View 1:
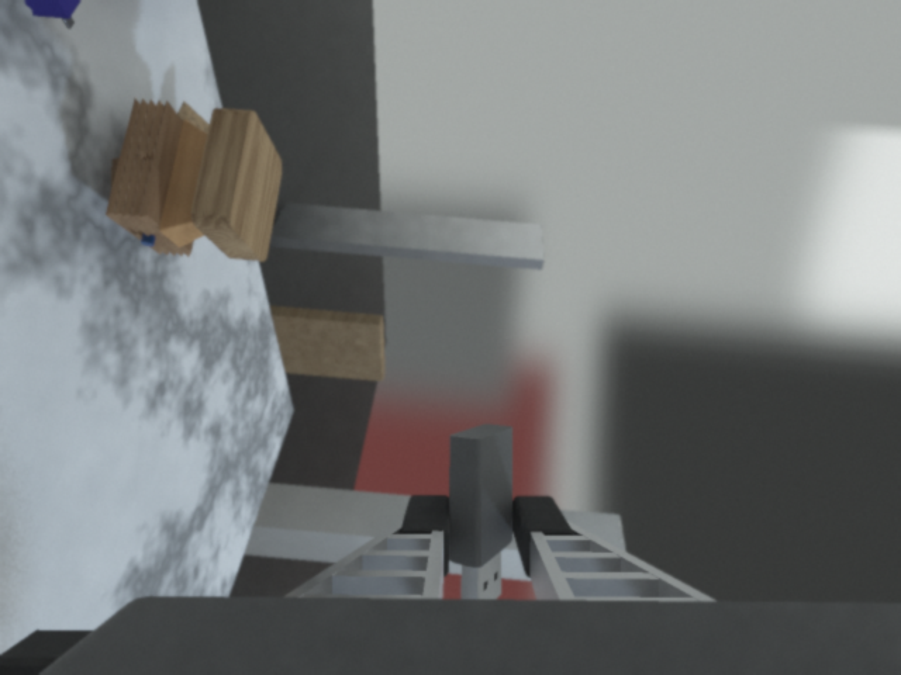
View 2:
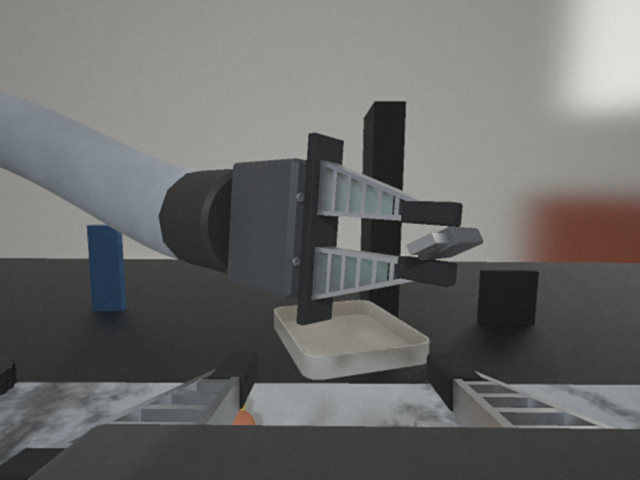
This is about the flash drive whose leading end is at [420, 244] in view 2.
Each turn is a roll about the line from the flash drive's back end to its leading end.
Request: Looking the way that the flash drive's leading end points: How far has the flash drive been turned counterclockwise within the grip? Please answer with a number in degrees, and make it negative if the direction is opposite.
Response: -30
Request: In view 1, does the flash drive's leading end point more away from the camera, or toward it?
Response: Away
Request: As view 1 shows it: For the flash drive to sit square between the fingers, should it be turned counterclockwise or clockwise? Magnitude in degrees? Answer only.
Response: Counterclockwise, 30°
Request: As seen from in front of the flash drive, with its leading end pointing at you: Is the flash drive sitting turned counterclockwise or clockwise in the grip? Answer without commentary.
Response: Counterclockwise
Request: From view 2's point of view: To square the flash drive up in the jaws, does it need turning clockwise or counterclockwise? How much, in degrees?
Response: Clockwise, 30°
